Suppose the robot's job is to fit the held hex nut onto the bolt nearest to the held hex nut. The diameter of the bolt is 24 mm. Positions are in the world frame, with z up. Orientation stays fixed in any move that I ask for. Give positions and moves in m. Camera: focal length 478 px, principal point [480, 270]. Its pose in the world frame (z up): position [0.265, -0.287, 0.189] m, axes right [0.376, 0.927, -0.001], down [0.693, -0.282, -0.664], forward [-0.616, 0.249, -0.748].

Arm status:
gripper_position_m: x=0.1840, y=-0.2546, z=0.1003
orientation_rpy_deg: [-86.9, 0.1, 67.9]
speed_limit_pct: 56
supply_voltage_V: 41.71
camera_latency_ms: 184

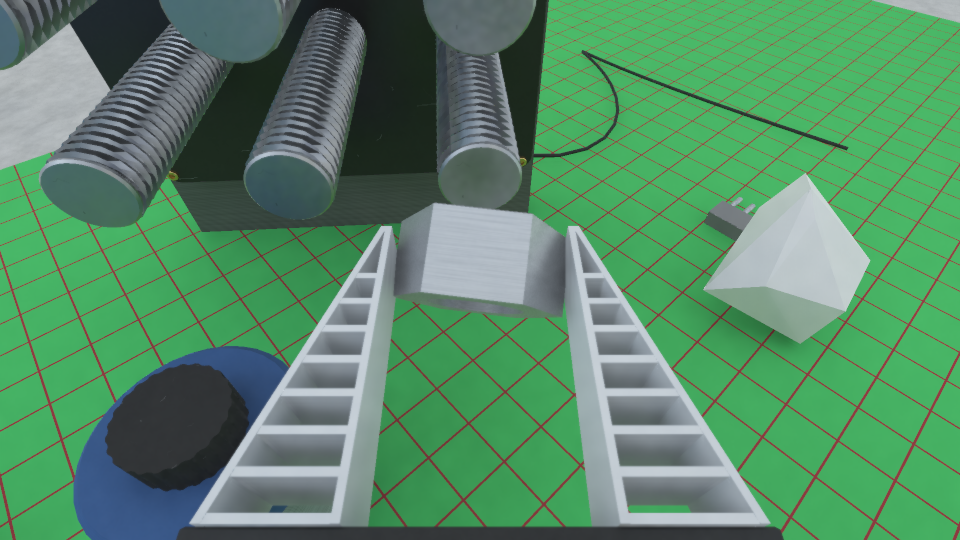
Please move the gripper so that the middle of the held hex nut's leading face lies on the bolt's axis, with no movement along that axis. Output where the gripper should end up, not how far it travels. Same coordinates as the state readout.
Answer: x=0.1839, y=-0.2549, z=0.1056
